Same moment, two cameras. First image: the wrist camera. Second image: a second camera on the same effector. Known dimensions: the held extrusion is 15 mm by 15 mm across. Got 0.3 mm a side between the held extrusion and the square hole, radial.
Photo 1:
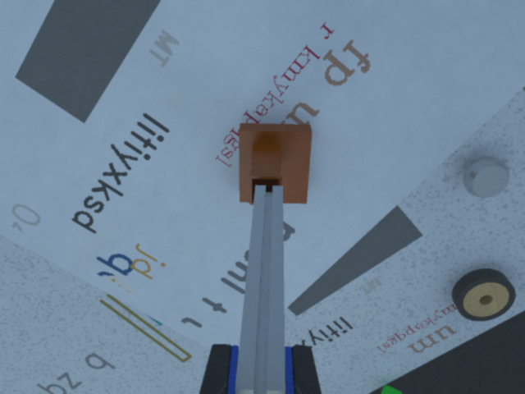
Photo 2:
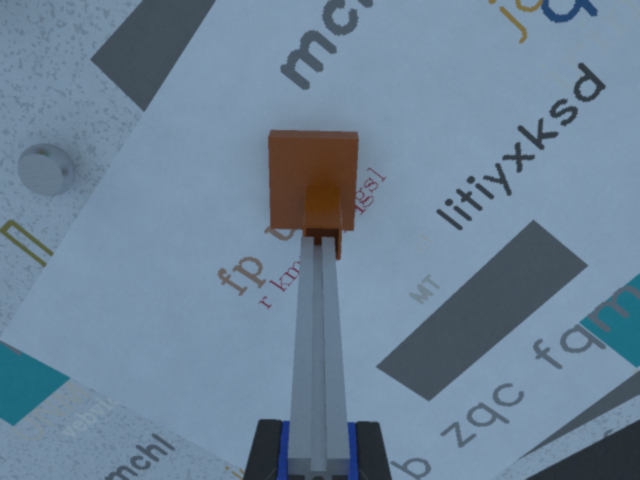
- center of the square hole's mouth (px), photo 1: (265, 191)
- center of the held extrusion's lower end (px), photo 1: (268, 197)
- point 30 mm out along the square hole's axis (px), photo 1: (264, 218)
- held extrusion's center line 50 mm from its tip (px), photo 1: (266, 252)
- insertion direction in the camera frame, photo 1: [0.01, -0.47, 0.88]
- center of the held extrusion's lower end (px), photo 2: (317, 251)
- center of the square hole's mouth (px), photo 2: (322, 243)
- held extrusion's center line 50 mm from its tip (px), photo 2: (317, 310)
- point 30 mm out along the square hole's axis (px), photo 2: (321, 275)
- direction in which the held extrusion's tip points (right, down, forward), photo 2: [-0.01, -0.42, 0.91]
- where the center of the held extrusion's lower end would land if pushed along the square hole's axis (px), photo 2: (317, 243)
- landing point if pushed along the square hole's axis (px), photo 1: (268, 190)
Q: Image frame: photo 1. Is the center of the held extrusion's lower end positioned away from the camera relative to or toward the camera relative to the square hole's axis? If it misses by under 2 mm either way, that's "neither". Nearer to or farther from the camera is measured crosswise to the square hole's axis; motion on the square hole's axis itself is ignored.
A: neither
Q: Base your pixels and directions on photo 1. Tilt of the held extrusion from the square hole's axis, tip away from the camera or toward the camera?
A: toward
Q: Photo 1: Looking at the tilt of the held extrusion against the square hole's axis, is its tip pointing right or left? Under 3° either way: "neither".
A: neither
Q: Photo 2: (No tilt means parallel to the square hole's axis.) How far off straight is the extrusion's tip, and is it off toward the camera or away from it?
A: 2°, away from the camera
